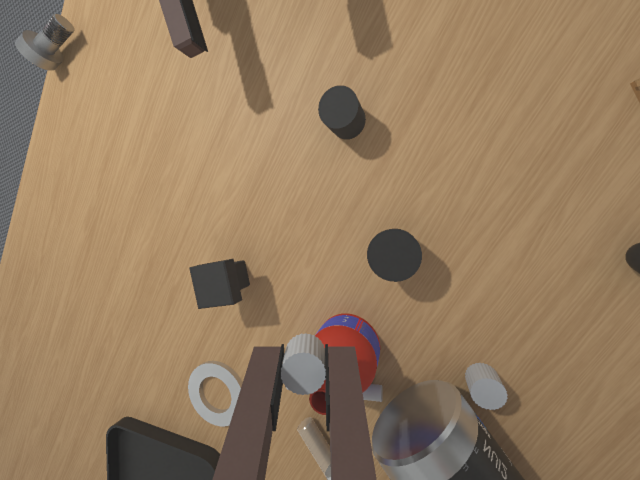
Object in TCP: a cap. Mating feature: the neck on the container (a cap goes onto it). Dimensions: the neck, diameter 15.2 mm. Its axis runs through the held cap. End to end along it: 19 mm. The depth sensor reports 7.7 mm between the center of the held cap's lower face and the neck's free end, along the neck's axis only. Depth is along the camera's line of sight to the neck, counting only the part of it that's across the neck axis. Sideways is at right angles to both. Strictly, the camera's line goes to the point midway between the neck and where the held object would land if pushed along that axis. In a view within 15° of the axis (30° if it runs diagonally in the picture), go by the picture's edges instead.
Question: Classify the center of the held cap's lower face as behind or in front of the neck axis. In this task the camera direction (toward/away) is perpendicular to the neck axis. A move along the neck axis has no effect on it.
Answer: In front
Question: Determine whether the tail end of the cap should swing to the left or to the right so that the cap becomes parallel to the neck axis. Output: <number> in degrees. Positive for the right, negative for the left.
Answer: -16
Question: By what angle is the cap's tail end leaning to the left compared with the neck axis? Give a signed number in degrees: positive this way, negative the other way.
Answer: -16
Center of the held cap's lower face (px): (305, 352)
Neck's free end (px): (322, 402)
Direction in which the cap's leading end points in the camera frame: [0.00, -0.12, 0.99]
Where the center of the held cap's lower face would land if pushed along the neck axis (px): (310, 345)
